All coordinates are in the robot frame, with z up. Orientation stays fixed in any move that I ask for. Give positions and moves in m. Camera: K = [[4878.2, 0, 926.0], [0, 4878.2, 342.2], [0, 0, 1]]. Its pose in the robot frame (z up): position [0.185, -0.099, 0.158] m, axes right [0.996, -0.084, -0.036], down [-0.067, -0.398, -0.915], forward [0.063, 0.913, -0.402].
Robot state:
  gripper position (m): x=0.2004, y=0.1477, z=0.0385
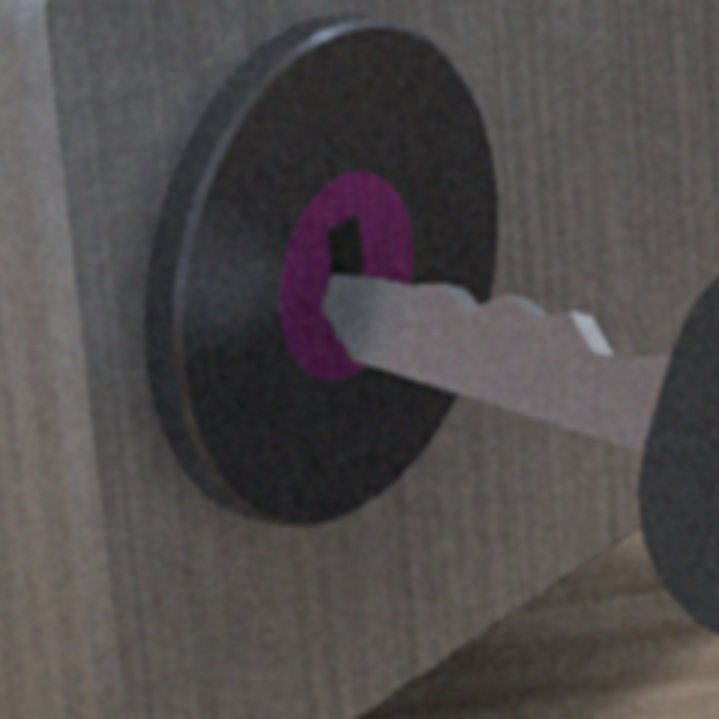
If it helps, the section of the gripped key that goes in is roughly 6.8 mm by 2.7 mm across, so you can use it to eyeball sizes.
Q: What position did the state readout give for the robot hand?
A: x=0.2004, y=0.1477, z=0.0385

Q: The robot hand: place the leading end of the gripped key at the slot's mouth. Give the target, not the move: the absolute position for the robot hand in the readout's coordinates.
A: x=0.2007, y=0.1513, z=0.0381
